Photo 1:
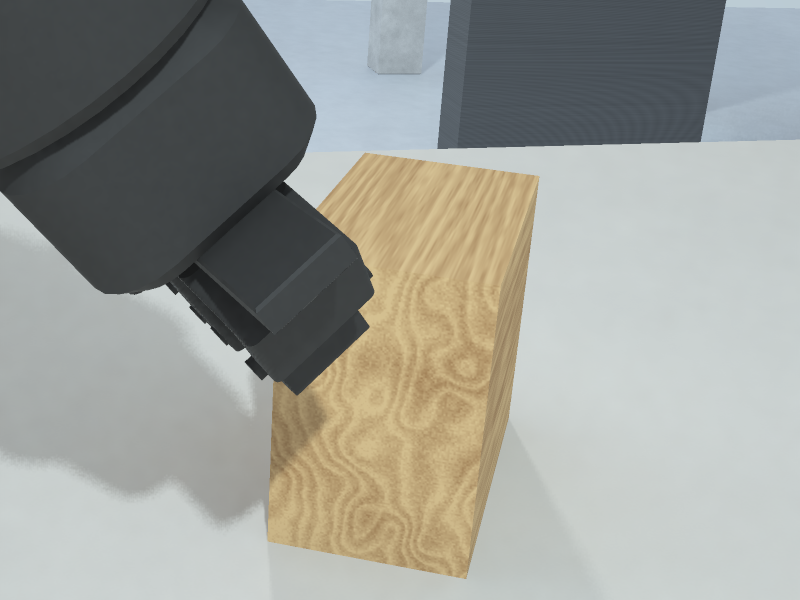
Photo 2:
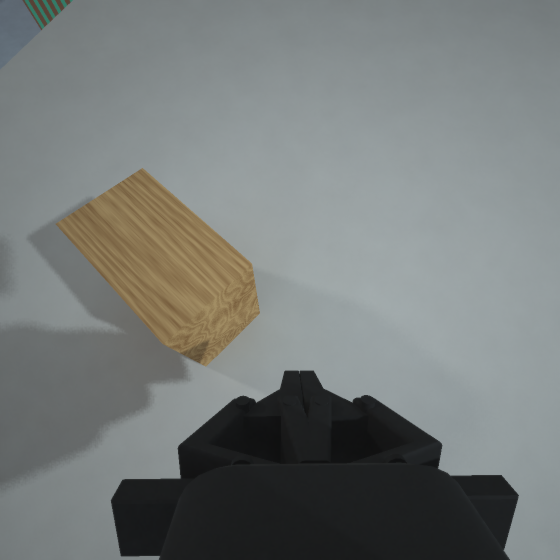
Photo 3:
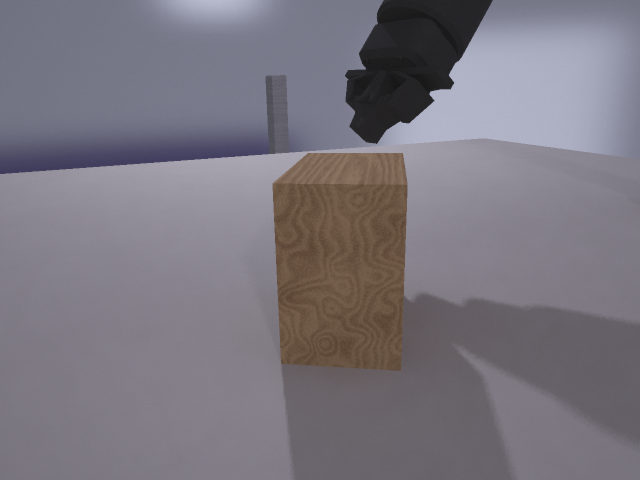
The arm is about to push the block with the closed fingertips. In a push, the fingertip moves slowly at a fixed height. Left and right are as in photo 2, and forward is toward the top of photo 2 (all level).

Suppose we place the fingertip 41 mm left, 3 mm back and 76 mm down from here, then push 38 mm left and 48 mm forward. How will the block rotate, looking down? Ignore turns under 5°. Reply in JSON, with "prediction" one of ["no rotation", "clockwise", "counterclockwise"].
{"prediction": "clockwise"}
